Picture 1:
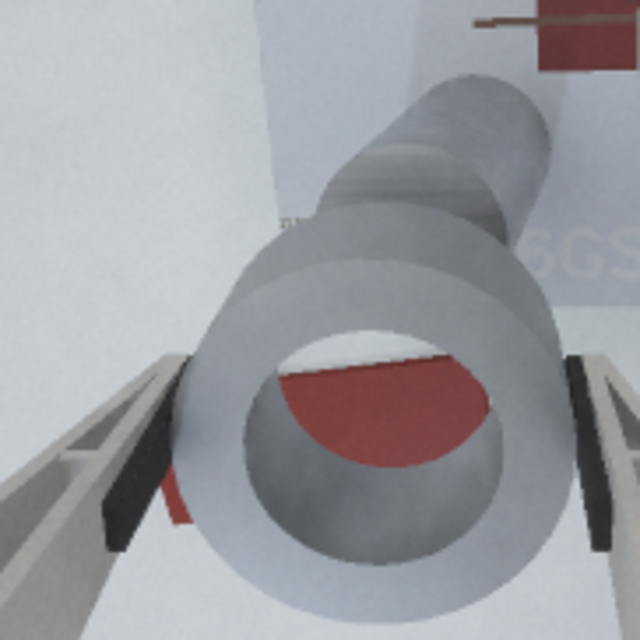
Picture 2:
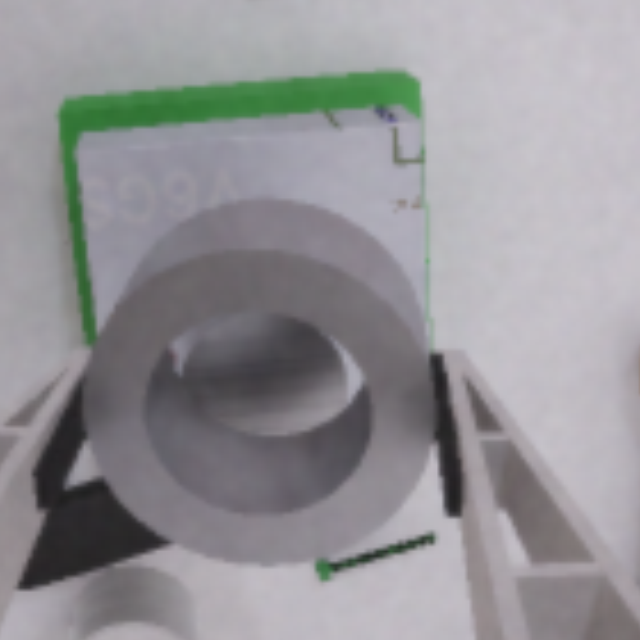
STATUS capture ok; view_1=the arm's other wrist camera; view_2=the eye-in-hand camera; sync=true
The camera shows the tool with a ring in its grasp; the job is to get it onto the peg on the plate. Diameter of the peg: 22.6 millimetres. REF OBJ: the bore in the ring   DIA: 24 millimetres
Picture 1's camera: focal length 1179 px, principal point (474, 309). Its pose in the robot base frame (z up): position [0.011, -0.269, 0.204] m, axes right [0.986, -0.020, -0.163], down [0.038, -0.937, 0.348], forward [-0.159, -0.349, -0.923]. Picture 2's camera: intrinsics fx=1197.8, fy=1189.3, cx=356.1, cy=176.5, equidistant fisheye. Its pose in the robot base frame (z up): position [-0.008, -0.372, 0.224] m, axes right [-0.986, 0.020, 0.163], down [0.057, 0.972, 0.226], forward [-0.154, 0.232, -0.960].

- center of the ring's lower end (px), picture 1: (388, 368)
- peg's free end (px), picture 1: (409, 241)
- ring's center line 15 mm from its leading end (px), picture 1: (378, 429)
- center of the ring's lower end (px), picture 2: (270, 346)
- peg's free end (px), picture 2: (263, 392)
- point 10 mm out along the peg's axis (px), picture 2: (270, 423)
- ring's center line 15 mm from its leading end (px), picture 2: (260, 398)
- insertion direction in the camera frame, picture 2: [-0.16, -0.23, 0.96]
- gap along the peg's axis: 11 mm
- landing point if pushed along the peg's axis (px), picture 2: (261, 315)
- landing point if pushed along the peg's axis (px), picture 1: (411, 330)
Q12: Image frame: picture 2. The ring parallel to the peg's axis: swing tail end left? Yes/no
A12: no
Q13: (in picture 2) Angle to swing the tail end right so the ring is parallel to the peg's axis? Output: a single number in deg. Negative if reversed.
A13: 9
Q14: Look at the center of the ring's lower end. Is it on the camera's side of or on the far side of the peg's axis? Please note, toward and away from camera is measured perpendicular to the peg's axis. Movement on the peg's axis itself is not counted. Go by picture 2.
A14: camera's side
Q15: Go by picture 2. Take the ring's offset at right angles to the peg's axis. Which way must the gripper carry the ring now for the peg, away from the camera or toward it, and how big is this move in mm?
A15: Away from the camera, 11 mm.
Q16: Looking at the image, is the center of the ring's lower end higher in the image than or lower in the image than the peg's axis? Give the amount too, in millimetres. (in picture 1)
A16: lower, 11 mm
